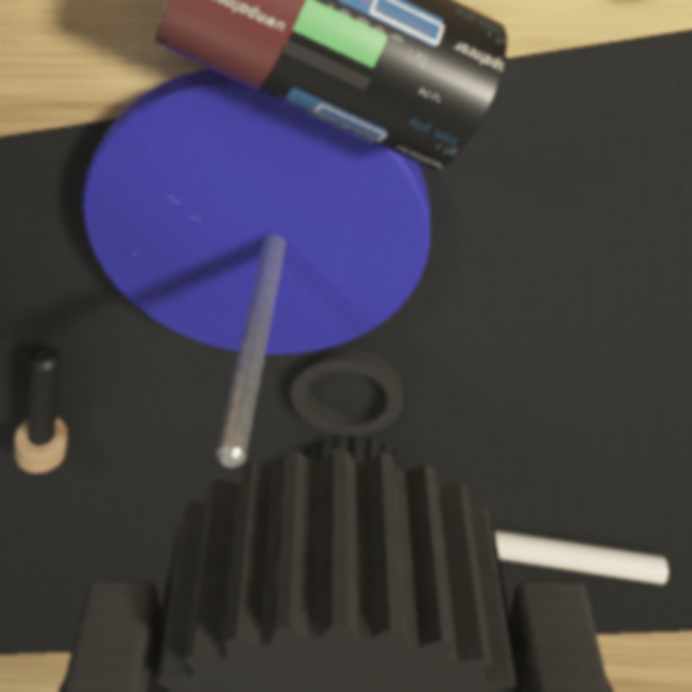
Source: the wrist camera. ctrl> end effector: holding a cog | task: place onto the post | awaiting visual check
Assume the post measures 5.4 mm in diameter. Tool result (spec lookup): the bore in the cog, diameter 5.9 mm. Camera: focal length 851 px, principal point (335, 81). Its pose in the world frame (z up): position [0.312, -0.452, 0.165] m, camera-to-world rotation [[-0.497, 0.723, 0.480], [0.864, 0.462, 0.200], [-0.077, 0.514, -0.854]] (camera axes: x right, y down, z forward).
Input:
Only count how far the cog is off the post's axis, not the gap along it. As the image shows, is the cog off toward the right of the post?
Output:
Yes
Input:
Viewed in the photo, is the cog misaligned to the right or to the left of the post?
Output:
Right
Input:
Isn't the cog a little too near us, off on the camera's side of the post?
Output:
Yes
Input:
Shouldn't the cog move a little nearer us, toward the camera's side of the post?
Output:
No
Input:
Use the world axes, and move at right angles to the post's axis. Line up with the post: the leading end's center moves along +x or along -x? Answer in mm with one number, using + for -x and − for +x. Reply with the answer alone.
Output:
-50
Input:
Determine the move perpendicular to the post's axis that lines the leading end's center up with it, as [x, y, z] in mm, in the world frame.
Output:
[49.9, 2.7, 0.0]
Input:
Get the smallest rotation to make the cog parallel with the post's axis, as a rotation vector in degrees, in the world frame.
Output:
[4, 2, 0]
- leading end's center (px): (335, 550)
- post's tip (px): (229, 461)
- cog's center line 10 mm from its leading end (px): (335, 646)
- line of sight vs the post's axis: 56°
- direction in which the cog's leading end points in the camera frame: [0.00, -0.51, 0.86]
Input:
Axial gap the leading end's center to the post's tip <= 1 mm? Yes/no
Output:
no
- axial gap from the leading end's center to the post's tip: 41 mm
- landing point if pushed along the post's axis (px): (355, 289)
